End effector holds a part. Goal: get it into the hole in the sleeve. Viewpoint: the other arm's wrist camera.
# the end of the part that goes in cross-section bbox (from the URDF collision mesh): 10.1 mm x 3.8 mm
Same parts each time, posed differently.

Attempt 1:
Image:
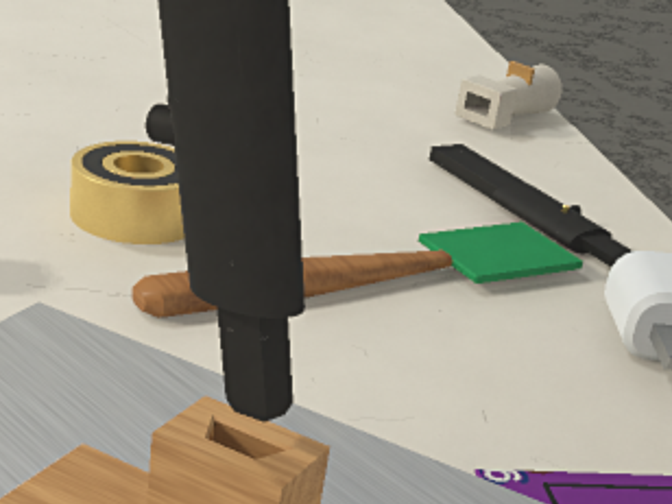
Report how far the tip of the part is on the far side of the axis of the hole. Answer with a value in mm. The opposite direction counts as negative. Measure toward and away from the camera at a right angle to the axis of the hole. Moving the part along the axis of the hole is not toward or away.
-0.7
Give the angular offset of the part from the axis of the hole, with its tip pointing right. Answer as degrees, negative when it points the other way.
10
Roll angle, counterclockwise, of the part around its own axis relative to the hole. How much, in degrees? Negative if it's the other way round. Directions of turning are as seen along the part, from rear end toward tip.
-6
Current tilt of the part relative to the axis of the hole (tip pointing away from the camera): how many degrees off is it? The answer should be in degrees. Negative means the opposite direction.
3
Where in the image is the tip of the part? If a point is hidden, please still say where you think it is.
[255, 412]
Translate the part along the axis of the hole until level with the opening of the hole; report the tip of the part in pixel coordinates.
[251, 443]
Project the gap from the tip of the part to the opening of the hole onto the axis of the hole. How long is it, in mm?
5.1 mm

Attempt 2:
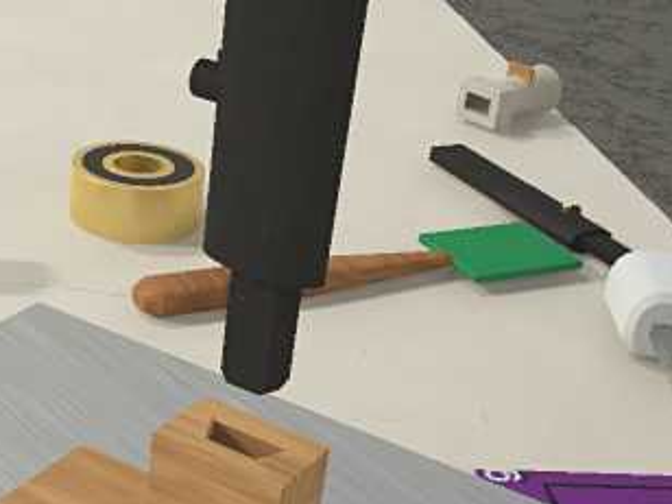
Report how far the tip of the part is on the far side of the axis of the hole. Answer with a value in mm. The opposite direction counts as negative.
0.0
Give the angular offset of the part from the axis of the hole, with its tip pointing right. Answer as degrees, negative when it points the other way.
0
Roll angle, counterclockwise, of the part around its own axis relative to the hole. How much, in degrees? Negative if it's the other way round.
0
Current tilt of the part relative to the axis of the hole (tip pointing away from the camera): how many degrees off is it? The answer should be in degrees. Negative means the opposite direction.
0
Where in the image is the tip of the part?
[248, 385]
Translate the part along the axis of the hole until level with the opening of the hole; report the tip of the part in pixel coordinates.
[241, 439]
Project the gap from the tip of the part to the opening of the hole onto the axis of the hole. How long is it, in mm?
8.6 mm

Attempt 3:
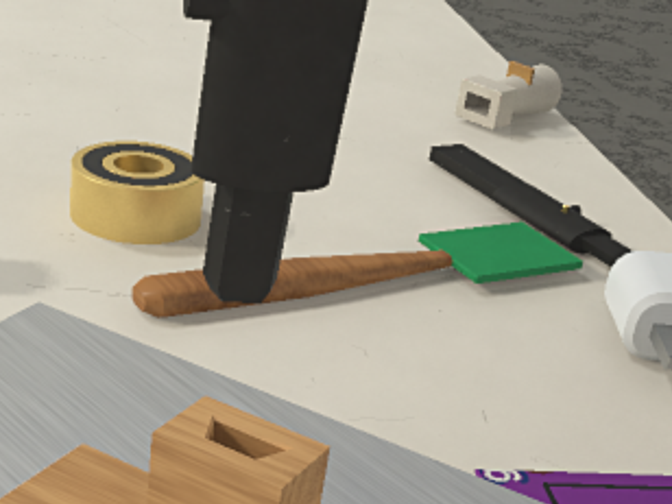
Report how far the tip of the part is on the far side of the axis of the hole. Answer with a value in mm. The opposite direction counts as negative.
4.4
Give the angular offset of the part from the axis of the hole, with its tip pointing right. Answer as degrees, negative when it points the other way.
-3
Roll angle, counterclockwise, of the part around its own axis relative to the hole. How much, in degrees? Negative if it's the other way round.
40
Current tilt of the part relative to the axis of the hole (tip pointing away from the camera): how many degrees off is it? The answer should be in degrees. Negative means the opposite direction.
6
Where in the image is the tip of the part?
[239, 296]
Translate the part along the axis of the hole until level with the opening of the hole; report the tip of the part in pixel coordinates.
[225, 421]
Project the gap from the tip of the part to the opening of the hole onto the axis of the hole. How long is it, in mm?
19.2 mm

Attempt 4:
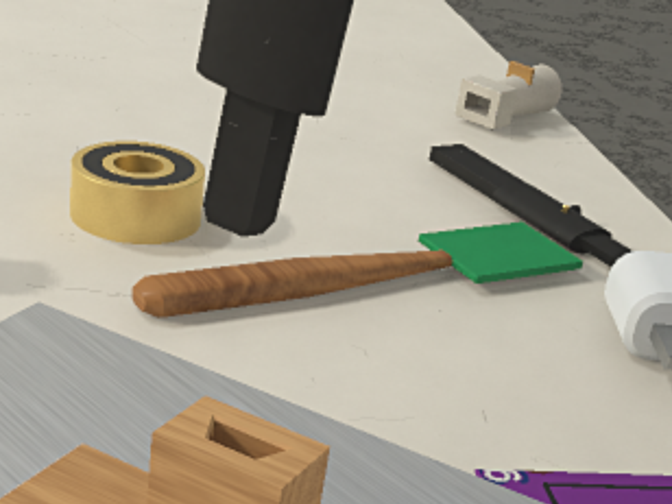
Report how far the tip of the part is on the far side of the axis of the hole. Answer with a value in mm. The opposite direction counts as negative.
2.8
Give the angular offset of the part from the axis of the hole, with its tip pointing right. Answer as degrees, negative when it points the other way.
-6
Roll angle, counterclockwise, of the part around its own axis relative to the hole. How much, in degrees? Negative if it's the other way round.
2
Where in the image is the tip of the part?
[230, 226]
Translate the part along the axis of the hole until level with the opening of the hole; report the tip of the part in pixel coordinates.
[209, 425]
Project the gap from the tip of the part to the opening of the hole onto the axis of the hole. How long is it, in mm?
29.4 mm

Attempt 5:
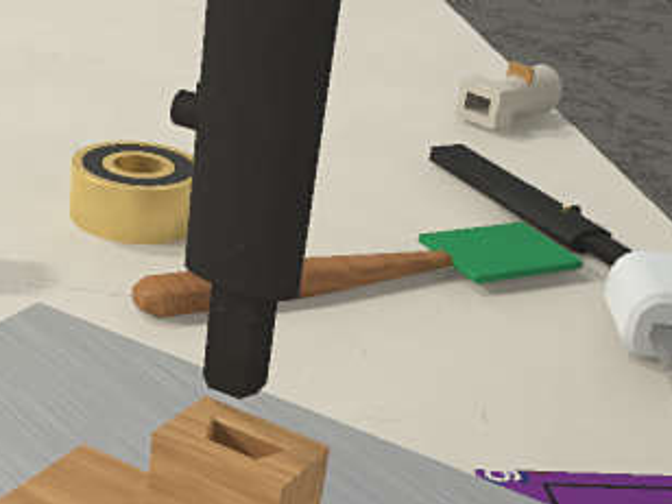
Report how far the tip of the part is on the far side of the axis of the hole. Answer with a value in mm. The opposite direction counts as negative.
10.7
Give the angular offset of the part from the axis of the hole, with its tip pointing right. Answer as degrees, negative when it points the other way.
0
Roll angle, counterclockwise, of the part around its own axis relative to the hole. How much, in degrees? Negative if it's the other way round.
3
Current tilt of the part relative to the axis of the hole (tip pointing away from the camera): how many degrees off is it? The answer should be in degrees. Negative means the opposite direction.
0
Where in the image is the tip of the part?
[228, 389]
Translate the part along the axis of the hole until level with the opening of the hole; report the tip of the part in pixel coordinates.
[227, 398]
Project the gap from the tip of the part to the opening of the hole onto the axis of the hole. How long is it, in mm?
1.5 mm

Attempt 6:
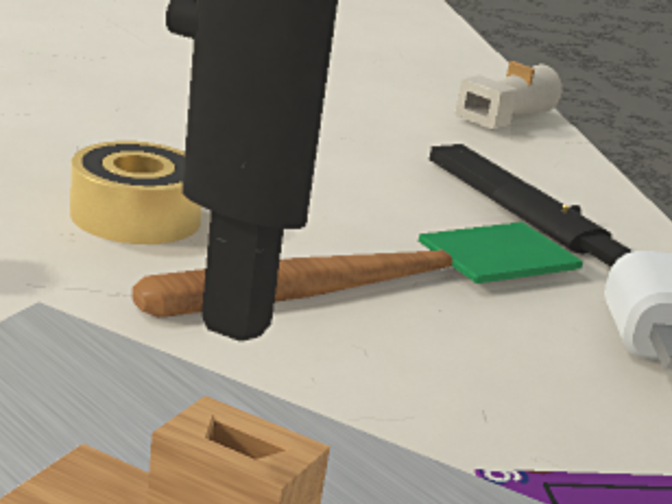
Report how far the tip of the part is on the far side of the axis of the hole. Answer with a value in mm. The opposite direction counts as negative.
1.8
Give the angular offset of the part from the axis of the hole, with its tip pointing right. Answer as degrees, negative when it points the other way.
0
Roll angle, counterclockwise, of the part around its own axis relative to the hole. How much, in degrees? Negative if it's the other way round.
2
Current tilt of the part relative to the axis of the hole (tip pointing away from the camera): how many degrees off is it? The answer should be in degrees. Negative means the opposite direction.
0
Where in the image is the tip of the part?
[229, 331]
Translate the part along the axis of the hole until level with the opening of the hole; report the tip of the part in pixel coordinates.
[218, 430]
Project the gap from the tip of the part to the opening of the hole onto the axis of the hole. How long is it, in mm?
15.2 mm

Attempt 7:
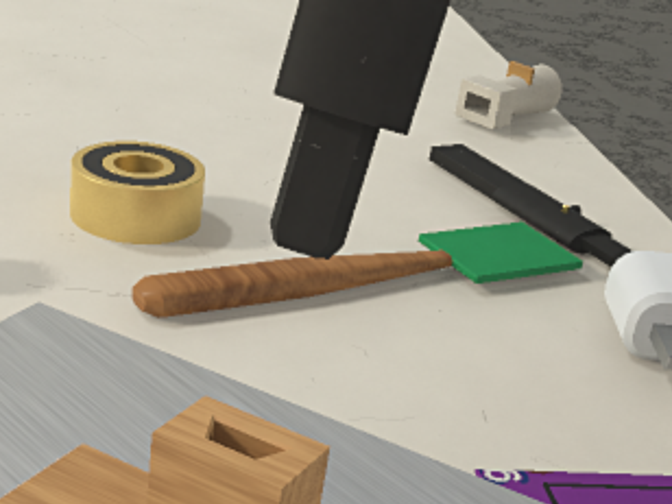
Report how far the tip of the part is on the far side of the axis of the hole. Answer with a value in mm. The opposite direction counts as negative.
3.3
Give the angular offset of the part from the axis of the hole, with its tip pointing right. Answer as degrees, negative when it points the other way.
-9
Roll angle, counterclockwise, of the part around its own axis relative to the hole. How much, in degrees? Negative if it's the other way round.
15
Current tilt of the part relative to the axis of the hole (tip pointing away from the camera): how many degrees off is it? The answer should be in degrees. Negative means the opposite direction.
-14
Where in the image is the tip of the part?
[299, 251]
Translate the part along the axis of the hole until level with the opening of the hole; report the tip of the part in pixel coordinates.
[274, 431]
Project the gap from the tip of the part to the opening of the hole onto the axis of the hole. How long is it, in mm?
27.0 mm

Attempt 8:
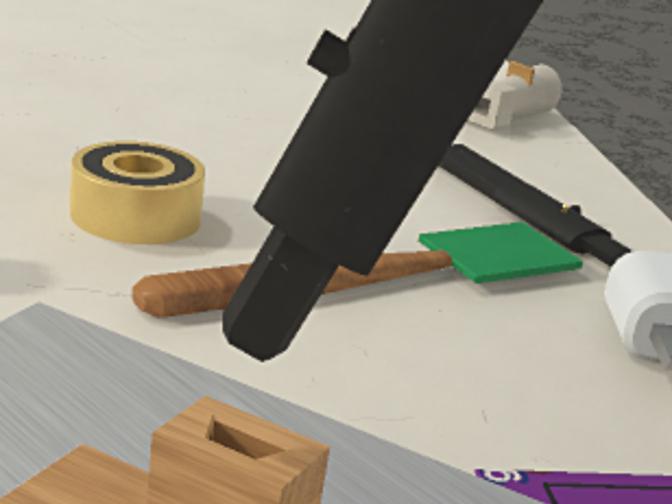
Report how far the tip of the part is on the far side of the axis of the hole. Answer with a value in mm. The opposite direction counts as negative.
4.5
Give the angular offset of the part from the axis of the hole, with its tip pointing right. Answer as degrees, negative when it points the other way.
-23
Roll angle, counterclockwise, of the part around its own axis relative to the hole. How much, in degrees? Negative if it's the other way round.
24
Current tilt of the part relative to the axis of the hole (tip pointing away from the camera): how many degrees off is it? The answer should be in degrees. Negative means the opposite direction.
-6
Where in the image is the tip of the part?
[245, 349]
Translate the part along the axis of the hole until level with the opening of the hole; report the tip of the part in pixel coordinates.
[237, 422]
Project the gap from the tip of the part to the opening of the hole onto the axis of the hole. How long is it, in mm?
11.5 mm
